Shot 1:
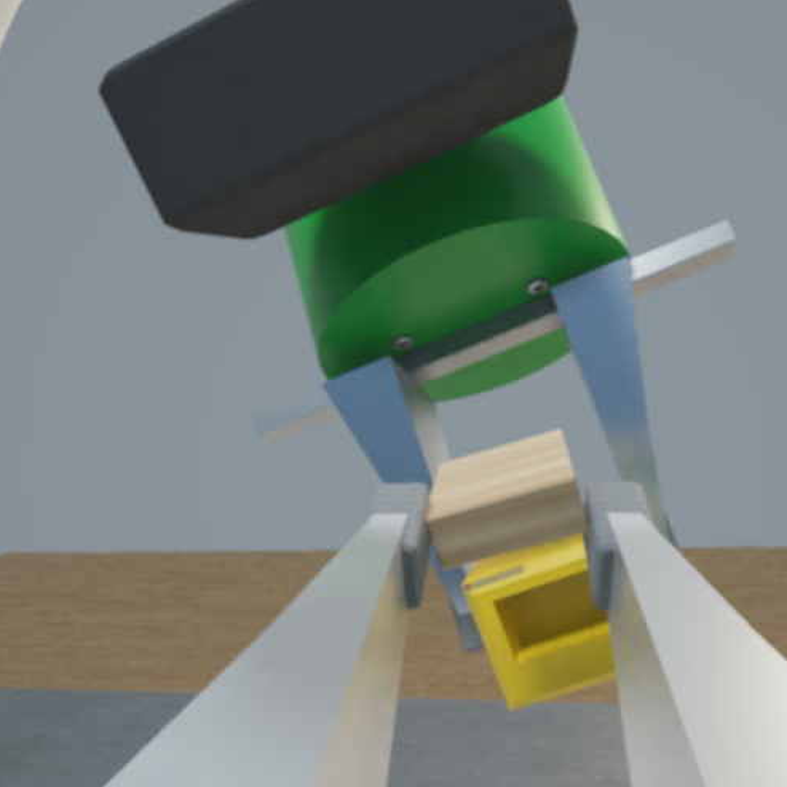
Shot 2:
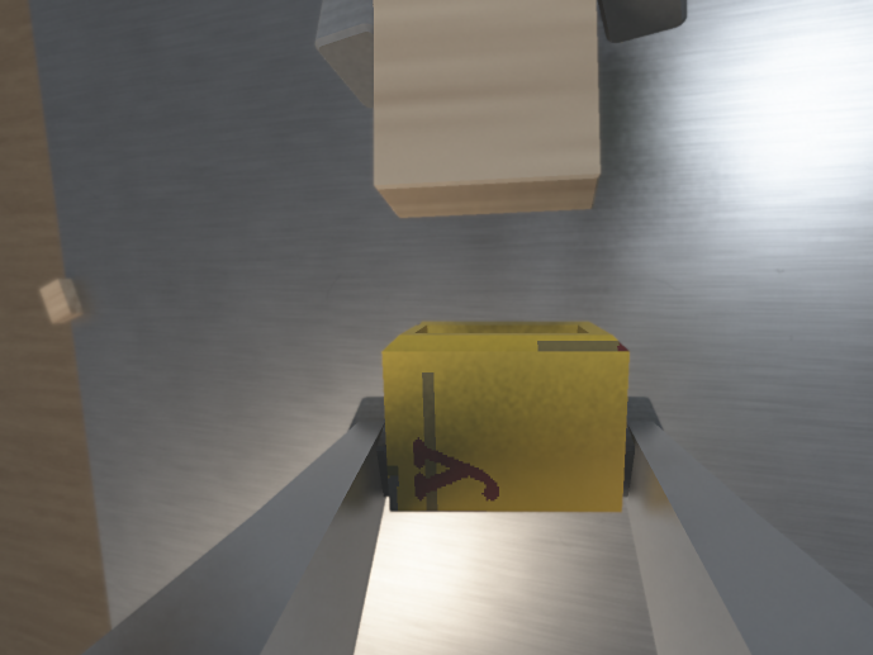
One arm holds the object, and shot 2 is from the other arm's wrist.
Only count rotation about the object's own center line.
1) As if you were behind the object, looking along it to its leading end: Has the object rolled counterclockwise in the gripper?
yes
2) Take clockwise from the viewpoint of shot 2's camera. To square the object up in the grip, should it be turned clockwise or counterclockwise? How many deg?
counterclockwise, 17 deg
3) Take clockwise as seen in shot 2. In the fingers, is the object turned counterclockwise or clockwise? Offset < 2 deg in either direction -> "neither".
clockwise
